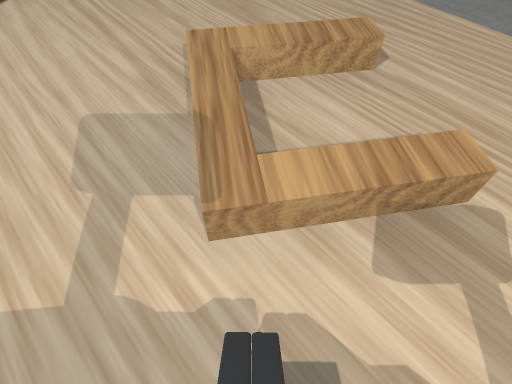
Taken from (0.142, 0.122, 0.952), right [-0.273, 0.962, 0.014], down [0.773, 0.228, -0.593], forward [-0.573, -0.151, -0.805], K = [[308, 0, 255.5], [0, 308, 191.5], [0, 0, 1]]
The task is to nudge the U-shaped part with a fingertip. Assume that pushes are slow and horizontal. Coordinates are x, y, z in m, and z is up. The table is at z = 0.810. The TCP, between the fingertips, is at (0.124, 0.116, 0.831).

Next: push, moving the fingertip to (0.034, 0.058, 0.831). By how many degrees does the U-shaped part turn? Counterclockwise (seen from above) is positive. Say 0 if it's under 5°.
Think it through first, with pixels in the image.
The push goes from (251, 351) to (194, 144).
In the image, it goes mostly up.
The center of mass is at (284, 106). Projected to the push's height, it's at (285, 97).
The push's line passes left of the center of mass.
Pushing up, left of the center of mass, turns it clockwise.
Answer: -17
